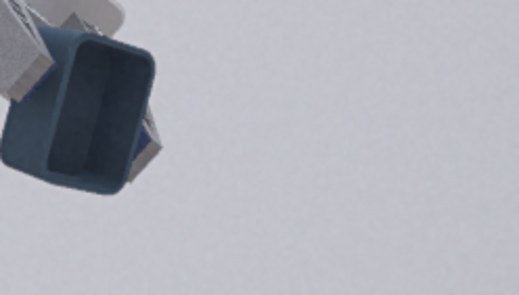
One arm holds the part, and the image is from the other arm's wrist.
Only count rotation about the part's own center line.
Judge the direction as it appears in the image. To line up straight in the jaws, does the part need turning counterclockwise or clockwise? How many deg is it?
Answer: Clockwise, 19 degrees

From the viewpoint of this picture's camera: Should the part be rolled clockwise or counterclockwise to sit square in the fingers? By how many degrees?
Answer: Clockwise, 19 degrees

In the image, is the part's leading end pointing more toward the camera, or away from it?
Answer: Toward
